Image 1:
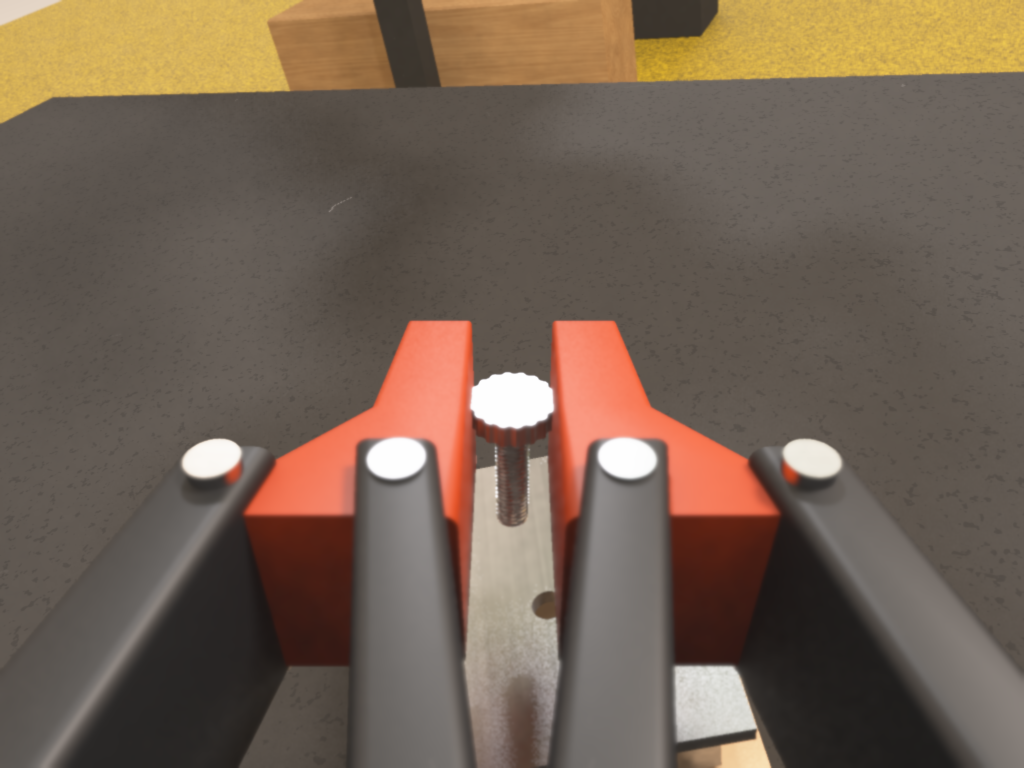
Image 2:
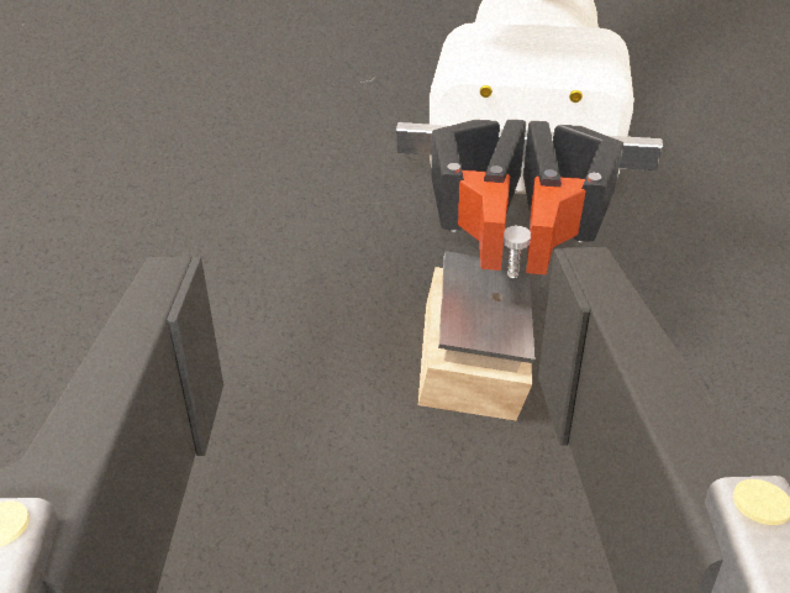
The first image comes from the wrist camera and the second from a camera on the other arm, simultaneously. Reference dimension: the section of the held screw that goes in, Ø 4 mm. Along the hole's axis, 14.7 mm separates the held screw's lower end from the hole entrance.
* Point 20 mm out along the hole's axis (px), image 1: x=523, y=500
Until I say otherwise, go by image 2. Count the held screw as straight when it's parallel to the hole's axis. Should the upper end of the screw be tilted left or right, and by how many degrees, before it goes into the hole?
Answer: Right, 10 degrees
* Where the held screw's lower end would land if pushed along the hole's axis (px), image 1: x=531, y=590
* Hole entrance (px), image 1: x=548, y=604
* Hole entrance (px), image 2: x=497, y=296
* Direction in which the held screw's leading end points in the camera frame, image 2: [0.03, 0.72, 0.70]
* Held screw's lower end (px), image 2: x=512, y=274
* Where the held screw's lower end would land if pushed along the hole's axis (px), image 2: x=502, y=303
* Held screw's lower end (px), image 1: x=512, y=516
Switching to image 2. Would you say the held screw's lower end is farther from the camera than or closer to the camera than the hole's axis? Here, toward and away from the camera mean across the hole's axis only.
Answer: Closer
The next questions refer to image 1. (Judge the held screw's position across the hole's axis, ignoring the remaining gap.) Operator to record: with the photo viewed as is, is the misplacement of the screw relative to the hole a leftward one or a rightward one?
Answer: Leftward
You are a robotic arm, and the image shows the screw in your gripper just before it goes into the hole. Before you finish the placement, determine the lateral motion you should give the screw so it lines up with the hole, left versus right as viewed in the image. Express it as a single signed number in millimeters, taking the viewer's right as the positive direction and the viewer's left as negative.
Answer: +1.8 mm
